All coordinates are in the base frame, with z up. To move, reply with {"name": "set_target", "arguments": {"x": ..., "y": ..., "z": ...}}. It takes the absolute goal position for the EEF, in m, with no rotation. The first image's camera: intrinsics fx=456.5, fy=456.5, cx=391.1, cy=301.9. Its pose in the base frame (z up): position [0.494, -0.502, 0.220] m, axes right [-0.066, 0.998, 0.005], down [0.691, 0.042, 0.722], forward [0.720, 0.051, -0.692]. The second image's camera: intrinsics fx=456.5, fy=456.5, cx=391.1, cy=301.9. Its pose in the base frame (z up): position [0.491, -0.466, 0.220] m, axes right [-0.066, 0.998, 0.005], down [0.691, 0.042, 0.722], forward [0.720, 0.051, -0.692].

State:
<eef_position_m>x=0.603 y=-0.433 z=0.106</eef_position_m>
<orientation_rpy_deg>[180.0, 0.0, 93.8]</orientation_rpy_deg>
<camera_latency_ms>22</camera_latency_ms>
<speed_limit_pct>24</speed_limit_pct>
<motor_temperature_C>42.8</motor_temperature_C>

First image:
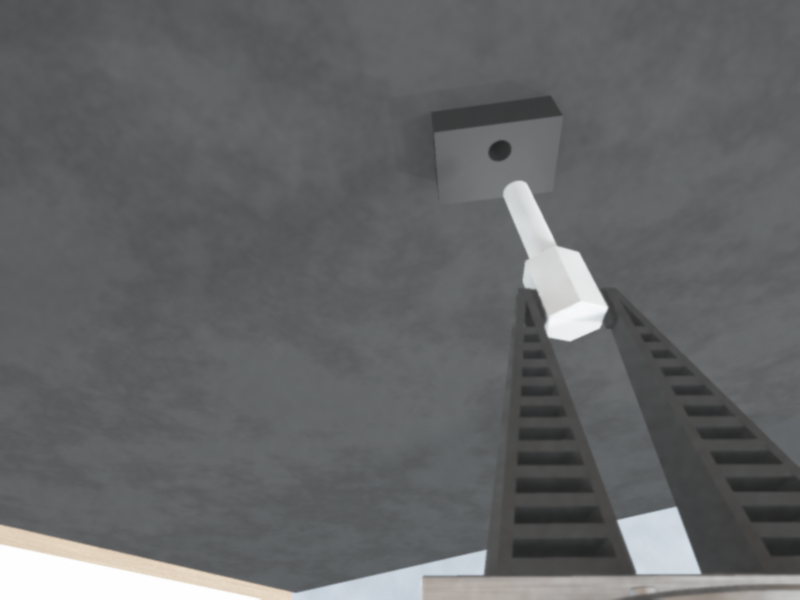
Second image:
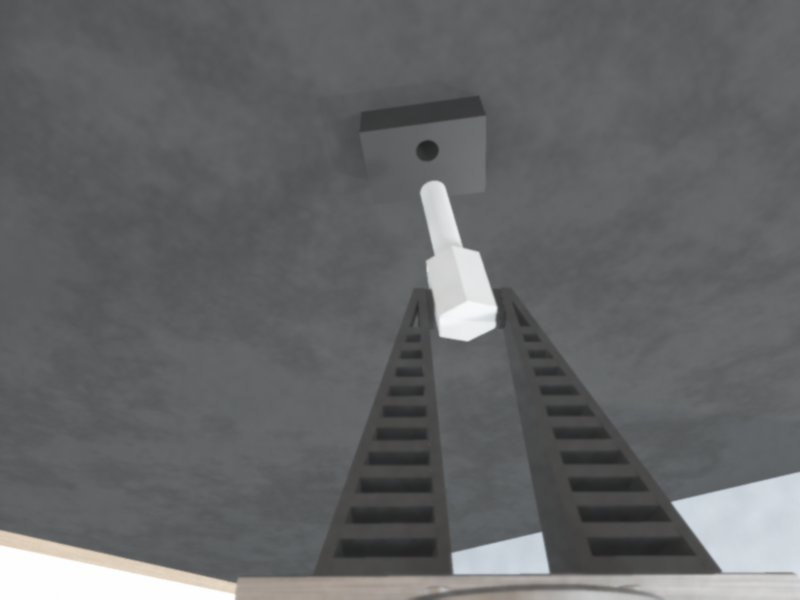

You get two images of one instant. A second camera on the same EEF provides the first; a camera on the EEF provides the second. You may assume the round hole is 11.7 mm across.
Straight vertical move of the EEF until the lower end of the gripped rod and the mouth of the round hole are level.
{"name": "set_target", "arguments": {"x": 0.603, "y": -0.433, "z": 0.067}}
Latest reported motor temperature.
42.8 C
